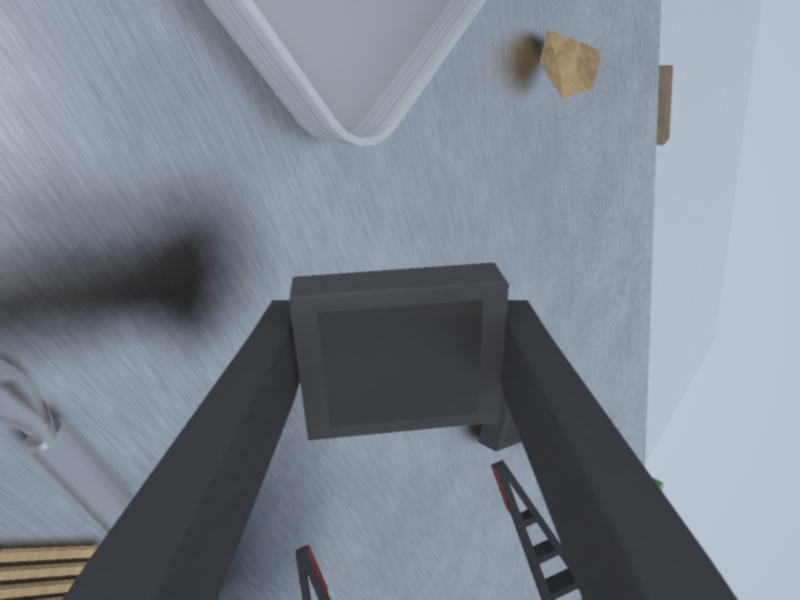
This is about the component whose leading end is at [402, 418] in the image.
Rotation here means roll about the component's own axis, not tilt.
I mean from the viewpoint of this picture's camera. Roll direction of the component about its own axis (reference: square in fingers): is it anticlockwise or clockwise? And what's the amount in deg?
anticlockwise, 6.3°
